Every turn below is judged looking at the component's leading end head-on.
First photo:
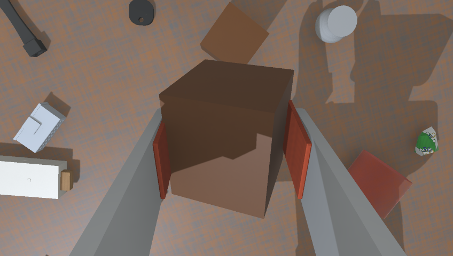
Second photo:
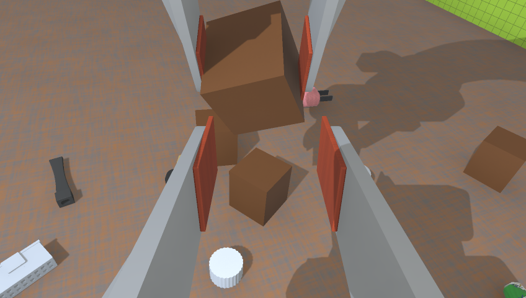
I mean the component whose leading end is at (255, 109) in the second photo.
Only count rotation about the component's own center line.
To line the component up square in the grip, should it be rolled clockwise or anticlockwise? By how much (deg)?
19.8° clockwise
